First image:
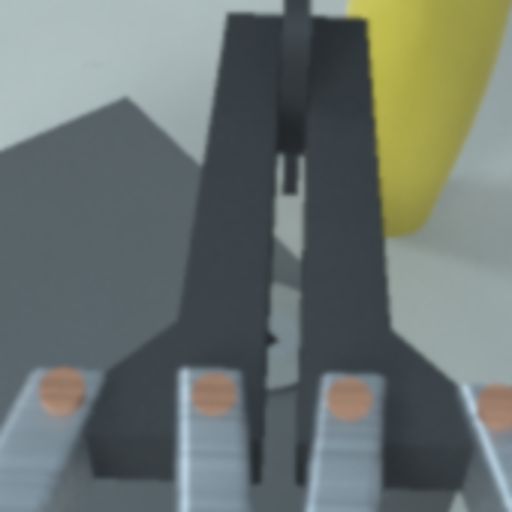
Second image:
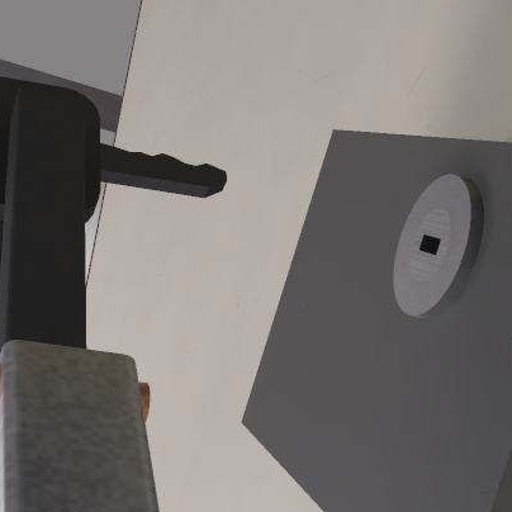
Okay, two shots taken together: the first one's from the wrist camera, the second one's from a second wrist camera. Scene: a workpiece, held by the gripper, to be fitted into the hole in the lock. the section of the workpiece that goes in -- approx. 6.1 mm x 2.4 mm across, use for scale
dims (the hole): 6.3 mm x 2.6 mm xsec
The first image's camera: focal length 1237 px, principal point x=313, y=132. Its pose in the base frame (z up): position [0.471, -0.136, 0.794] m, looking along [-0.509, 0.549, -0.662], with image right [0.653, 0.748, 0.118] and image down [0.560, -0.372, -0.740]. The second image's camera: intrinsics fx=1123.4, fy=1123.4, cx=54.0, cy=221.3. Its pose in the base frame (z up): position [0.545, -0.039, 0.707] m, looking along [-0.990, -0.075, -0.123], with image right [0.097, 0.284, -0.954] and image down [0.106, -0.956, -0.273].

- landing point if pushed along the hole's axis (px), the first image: x=268, y=336
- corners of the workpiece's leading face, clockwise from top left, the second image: x=226, y=171, x=227, y=180, x=222, y=191, x=221, y=182
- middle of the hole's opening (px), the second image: x=430, y=244
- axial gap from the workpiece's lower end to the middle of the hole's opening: 35 mm
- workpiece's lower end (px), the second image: x=224, y=181
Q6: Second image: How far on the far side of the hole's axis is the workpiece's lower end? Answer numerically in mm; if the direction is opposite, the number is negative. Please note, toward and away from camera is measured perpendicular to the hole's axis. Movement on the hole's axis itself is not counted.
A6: -1
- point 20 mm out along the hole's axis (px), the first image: x=273, y=253
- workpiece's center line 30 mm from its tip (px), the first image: x=296, y=48
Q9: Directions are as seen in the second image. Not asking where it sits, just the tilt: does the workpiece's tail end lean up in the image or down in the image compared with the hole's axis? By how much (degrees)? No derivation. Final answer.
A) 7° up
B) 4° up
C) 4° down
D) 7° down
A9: D
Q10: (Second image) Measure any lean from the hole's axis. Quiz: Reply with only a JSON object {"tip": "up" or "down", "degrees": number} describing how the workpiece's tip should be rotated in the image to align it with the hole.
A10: {"tip": "down", "degrees": 7}
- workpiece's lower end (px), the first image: x=290, y=191
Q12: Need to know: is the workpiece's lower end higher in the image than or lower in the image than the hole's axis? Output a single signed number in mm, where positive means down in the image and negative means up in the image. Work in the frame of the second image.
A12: 0
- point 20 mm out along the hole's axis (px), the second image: x=312, y=209
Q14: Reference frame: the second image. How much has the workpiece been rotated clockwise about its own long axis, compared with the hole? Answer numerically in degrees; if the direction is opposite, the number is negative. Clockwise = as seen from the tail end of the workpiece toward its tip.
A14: 42
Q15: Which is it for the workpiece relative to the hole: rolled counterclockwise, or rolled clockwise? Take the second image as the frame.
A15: clockwise
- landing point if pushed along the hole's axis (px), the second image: x=434, y=243
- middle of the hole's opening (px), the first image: x=262, y=332
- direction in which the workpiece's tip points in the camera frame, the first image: [-0.04, 0.67, 0.74]
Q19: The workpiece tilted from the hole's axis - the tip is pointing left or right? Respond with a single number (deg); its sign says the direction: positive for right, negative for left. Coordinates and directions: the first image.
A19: 4
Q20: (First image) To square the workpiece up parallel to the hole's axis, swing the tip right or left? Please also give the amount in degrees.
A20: left, 4°
